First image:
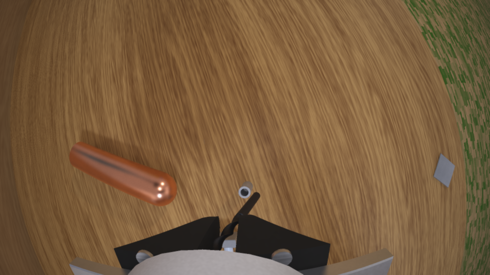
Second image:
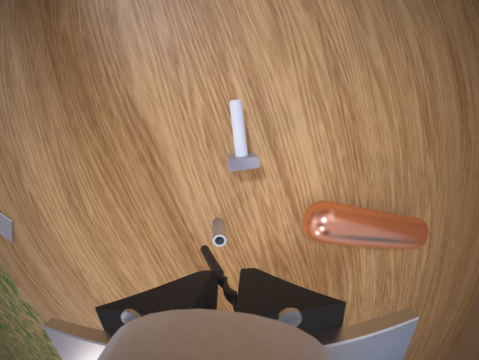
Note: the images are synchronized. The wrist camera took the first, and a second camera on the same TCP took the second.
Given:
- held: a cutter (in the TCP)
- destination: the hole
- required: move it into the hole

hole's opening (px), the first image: (244, 192)
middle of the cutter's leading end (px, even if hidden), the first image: (256, 195)
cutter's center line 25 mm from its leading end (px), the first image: (244, 210)
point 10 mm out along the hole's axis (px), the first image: (242, 195)
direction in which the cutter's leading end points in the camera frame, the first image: [0.36, -0.13, 0.92]
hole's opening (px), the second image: (219, 240)
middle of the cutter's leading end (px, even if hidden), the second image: (204, 248)
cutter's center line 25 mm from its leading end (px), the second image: (214, 266)
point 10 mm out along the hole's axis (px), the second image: (220, 249)
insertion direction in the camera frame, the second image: [-0.11, -0.28, 0.95]
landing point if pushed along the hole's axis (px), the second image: (204, 241)
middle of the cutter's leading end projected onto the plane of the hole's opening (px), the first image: (257, 192)
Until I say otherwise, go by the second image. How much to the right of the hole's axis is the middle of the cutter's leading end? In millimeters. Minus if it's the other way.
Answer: -9.4
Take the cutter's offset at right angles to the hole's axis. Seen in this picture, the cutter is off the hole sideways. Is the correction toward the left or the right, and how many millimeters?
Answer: Toward the right, 9.4 mm
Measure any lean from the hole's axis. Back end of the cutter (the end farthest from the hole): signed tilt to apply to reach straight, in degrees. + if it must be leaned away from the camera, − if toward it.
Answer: 10°
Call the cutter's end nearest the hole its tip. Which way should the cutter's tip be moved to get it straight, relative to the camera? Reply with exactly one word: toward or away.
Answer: toward
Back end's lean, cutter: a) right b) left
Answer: a
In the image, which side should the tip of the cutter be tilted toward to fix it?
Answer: Right
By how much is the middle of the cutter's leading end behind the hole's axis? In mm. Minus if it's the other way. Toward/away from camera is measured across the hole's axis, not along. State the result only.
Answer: 0.4
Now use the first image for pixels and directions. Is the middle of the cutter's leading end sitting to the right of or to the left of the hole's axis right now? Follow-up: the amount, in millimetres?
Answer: right, 9.4 mm
